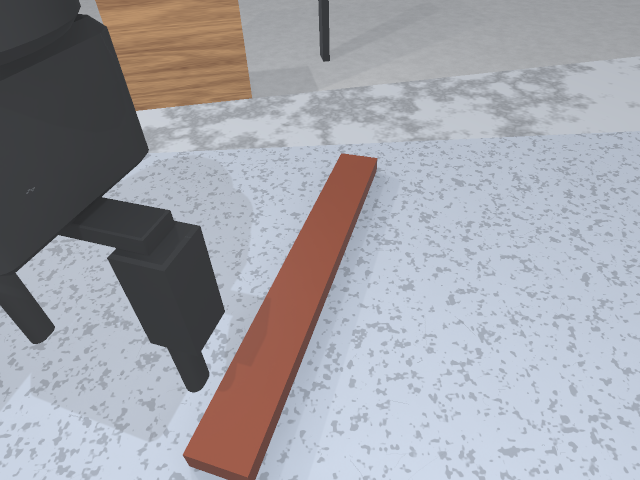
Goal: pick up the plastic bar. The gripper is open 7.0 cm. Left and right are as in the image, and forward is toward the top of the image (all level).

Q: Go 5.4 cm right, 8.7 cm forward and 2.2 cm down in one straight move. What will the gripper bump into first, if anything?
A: Nothing
